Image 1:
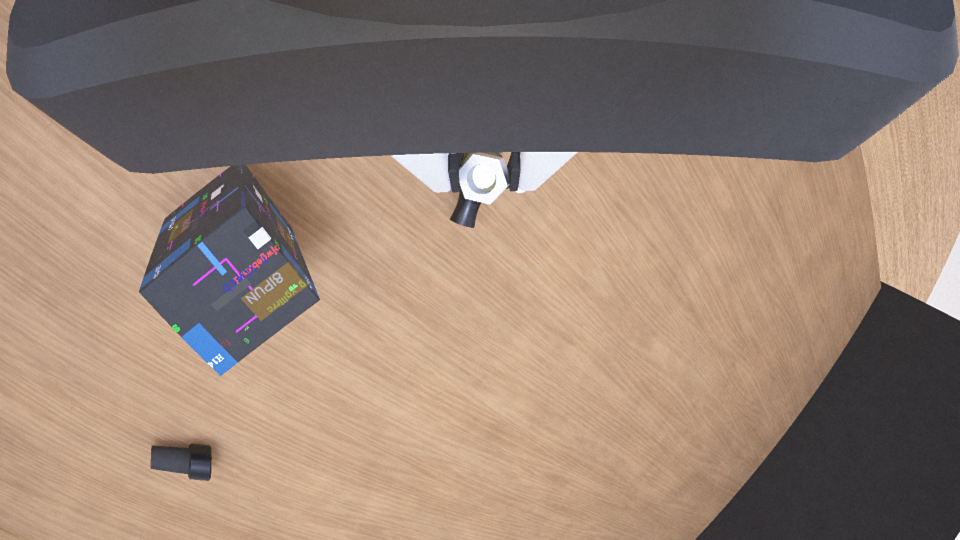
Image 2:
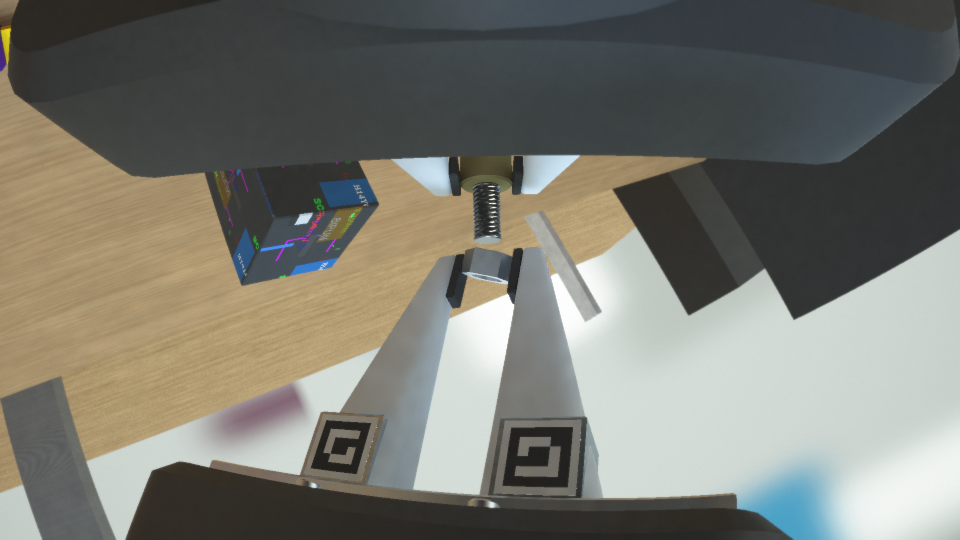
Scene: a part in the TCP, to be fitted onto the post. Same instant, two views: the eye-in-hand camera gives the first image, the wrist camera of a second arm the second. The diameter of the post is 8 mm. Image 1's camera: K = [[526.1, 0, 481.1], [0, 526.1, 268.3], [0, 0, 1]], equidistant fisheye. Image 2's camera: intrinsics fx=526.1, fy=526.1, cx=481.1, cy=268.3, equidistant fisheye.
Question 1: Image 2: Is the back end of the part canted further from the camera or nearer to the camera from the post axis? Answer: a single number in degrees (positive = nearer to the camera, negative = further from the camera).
-4

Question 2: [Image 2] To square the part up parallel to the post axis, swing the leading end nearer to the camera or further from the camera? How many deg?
Further, 4 degrees

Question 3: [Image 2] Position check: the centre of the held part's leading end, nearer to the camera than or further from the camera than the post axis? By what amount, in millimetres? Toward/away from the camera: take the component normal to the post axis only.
Nearer, 1.0 mm

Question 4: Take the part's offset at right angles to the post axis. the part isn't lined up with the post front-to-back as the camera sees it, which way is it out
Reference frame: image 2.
forward, toward the camera

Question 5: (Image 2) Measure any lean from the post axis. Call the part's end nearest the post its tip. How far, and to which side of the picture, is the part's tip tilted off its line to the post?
14° to the right

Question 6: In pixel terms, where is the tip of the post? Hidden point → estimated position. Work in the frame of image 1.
(482, 176)

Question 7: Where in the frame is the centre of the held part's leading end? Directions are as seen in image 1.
(487, 176)

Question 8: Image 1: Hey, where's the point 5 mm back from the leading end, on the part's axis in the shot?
(483, 178)

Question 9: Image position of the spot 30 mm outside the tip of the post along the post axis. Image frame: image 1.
(482, 193)

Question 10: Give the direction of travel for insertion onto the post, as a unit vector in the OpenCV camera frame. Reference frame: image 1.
[0.00, -0.31, 0.95]

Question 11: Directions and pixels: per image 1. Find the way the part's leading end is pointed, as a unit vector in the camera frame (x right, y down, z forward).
[0.25, -0.30, 0.92]

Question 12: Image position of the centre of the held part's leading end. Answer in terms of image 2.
(491, 253)

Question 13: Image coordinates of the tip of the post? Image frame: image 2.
(487, 240)

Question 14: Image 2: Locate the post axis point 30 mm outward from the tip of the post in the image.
(490, 350)

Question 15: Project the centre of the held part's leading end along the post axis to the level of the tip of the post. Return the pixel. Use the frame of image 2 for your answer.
(491, 239)

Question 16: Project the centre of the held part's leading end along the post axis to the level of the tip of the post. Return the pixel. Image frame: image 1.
(487, 174)

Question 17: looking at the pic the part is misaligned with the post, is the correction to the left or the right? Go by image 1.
to the left
